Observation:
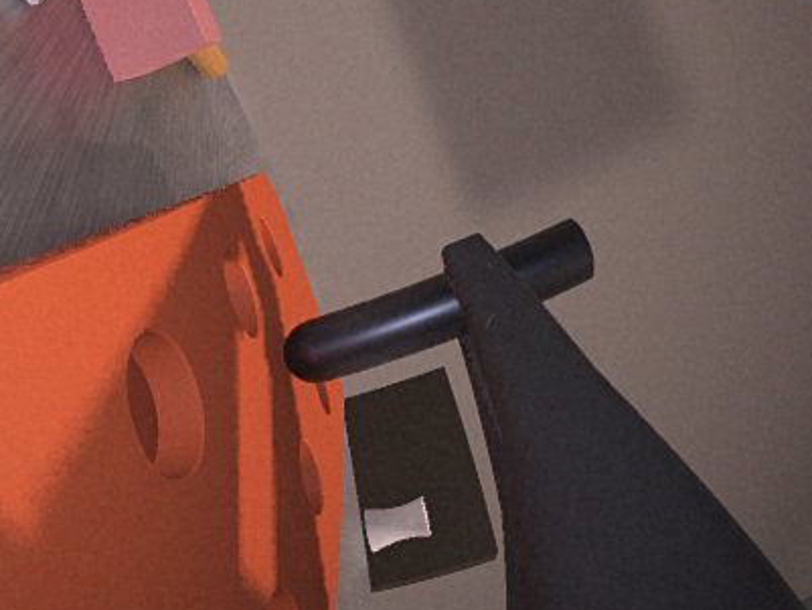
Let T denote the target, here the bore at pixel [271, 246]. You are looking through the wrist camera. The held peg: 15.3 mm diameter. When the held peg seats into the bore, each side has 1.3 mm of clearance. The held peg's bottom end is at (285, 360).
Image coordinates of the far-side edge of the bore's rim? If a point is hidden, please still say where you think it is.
(277, 247)
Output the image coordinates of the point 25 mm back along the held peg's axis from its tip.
(390, 327)
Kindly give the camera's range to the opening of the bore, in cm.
14.8 cm
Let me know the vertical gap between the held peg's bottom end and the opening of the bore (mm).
0.1
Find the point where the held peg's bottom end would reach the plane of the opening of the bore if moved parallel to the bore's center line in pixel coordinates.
(284, 360)
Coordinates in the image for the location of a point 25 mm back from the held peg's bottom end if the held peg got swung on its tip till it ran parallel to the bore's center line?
(390, 327)
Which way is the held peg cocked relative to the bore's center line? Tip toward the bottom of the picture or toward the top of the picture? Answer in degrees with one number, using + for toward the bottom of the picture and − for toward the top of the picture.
0.0
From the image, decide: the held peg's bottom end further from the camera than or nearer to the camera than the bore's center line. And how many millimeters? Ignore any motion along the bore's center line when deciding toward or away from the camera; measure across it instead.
Hard to tell from this view: probably between 28.0 mm nearer and 16.0 mm nearer. A closer look or another angle would help.
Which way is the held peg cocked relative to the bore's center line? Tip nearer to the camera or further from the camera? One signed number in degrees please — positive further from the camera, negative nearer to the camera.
0.0
